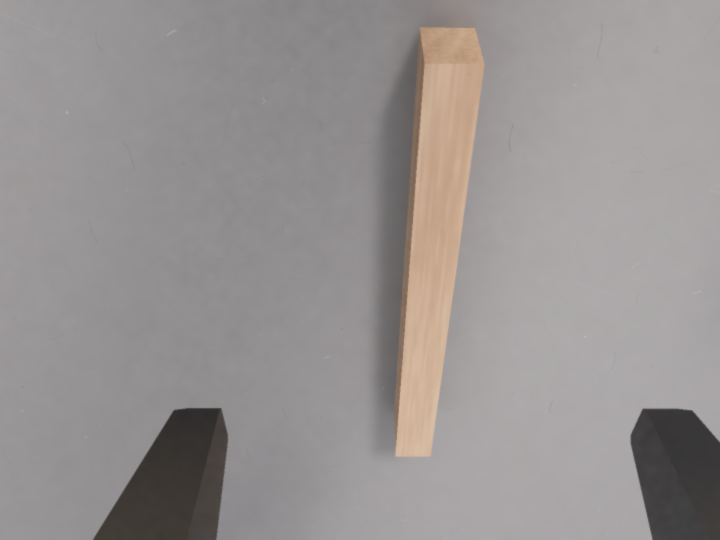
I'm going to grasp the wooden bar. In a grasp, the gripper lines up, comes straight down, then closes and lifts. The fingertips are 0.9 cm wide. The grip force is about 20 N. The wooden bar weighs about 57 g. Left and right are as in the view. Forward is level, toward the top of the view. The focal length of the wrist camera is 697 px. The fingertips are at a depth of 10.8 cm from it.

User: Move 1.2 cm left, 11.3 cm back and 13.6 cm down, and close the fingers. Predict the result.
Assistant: A finger hits the wooden bar on the way in.

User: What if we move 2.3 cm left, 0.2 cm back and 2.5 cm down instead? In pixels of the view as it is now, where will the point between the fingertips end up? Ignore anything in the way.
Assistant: [293, 311]

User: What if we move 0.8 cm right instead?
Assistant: [478, 422]

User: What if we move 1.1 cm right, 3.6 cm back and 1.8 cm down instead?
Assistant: [464, 447]

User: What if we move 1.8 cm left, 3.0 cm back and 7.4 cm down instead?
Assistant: [332, 250]

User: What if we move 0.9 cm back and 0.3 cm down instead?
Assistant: [425, 437]

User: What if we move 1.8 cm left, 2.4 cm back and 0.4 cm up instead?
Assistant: [322, 520]

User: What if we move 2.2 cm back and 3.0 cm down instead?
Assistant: [413, 361]
